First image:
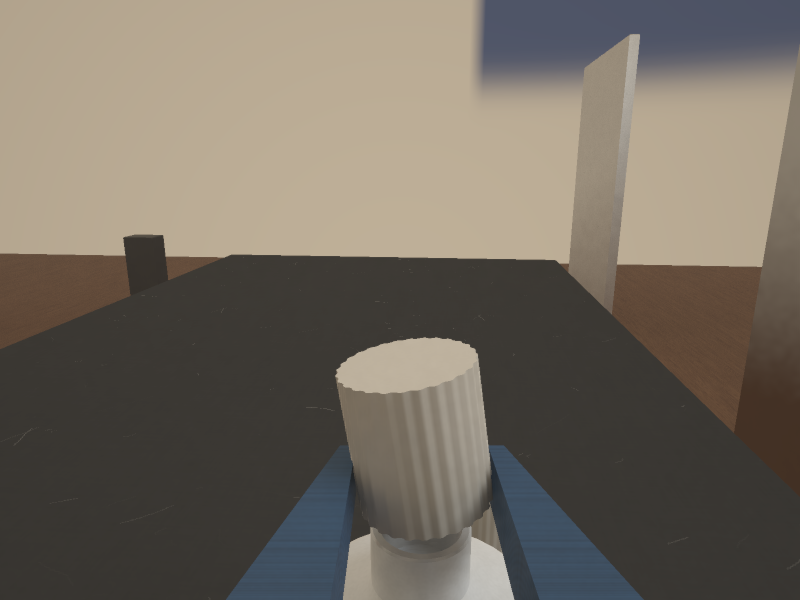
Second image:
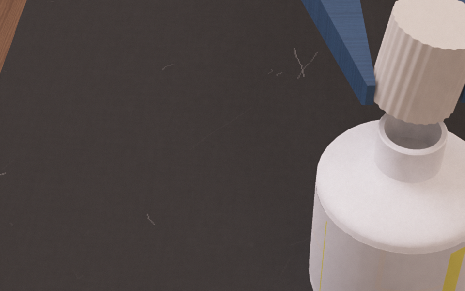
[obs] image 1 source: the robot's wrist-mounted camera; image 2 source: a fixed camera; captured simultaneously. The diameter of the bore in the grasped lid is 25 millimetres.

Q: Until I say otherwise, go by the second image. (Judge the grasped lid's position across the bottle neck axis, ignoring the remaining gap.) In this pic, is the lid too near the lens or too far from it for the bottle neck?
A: Too far
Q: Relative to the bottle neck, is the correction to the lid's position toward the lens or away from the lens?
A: Toward the lens
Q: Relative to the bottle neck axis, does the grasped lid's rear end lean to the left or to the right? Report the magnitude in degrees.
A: 8° right
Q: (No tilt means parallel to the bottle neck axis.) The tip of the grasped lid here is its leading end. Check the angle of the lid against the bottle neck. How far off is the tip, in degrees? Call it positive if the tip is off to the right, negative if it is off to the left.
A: -8°
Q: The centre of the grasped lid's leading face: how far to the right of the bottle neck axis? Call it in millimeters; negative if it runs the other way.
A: -2.2
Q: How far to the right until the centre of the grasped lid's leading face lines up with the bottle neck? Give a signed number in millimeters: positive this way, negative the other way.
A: 2.2
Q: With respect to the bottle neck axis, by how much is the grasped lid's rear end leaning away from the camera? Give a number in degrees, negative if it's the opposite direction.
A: 2
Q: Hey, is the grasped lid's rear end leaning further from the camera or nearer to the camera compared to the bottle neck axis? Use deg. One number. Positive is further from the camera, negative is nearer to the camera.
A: 2
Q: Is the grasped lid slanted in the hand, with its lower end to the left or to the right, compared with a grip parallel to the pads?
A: left
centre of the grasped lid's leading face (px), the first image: (426, 494)
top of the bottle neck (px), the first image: (420, 524)
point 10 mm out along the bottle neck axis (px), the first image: (421, 486)
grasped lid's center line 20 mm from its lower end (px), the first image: (413, 410)
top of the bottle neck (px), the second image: (412, 129)
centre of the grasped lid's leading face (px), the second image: (412, 94)
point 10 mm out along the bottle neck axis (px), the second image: (416, 107)
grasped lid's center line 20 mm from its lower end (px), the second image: (428, 47)
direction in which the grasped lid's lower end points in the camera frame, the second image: [-0.14, 0.71, 0.69]
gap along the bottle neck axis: 11.2 mm
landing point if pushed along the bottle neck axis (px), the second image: (407, 119)
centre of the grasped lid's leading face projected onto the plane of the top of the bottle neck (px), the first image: (425, 539)
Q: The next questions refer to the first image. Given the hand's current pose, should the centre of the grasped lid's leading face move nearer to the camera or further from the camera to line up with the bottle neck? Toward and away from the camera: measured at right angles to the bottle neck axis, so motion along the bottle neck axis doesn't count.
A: further
